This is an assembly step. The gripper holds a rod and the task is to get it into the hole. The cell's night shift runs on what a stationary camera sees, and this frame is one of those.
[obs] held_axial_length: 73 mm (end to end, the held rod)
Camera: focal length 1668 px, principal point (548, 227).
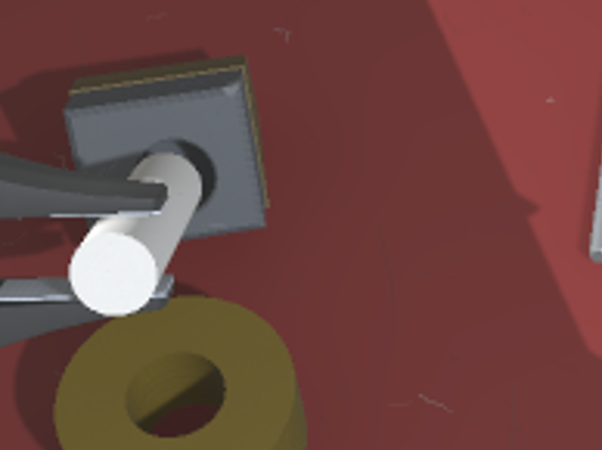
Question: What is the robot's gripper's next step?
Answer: Tilt the rod's tail end 4 deg right, pivoting on its tip. Shift the rod 1.6 mm right. Then slide it straight in.
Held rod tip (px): (166, 187)
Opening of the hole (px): (175, 178)
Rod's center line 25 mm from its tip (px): (150, 213)
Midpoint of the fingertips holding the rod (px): (167, 245)
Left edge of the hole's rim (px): (136, 169)
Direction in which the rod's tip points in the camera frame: [-0.08, -0.25, 0.96]
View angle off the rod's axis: 15 deg
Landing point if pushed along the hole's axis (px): (168, 177)
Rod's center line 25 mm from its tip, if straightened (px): (158, 217)
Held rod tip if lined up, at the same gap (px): (173, 189)
